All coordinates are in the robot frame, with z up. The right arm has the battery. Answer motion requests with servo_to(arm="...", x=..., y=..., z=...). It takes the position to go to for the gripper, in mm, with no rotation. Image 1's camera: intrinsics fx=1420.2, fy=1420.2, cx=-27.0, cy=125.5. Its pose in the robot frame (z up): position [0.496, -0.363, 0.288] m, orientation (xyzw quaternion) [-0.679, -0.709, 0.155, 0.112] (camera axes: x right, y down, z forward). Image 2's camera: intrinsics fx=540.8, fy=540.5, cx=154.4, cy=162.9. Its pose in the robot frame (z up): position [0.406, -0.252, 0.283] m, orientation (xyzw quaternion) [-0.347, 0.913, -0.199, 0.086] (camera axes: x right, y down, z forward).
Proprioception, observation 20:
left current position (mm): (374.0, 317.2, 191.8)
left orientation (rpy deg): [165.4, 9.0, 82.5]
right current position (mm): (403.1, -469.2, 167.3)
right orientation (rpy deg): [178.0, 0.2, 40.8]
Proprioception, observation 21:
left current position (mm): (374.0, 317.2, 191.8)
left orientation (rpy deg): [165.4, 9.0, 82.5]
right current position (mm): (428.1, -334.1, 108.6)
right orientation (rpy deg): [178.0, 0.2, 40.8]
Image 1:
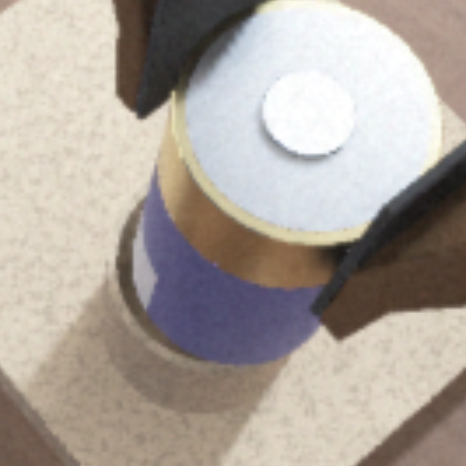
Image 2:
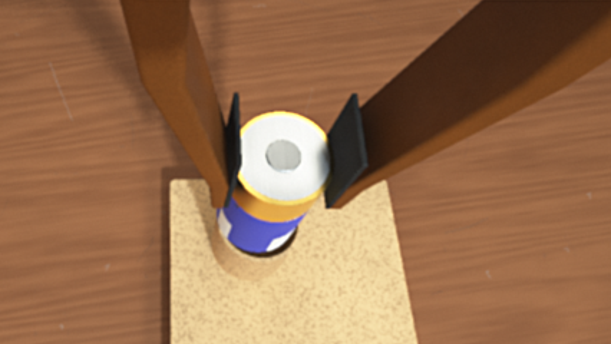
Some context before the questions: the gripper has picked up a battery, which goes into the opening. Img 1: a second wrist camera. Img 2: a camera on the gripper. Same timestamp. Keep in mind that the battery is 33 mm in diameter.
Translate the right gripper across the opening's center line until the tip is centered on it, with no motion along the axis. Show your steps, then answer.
Now at (428.1, -334.1, 108.6)
Move by (-2.4, -1.9, 0.0)
x: 428.1 - 2.4 = 425.7
y: -334.1 - 1.9 = -336.0
z: 108.6 + 0.0 = 108.6
So: servo_to(arm="right", x=425.7, y=-336.0, z=108.6)

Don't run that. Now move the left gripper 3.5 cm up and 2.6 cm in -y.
servo_to(arm="left", x=374.0, y=291.2, z=226.8)
